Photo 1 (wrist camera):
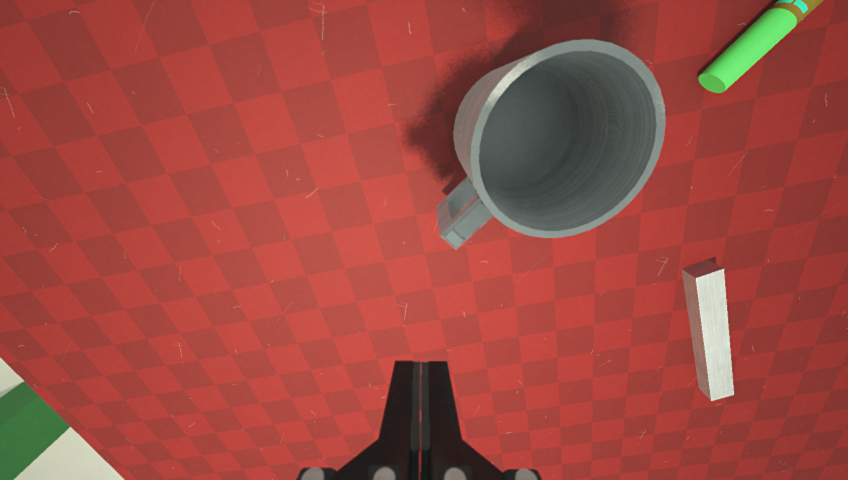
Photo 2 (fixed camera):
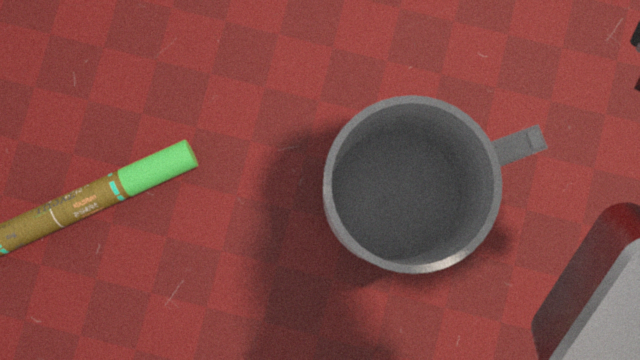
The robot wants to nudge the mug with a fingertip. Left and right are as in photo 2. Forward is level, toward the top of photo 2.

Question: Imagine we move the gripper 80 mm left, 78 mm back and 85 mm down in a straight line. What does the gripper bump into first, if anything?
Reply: The mug
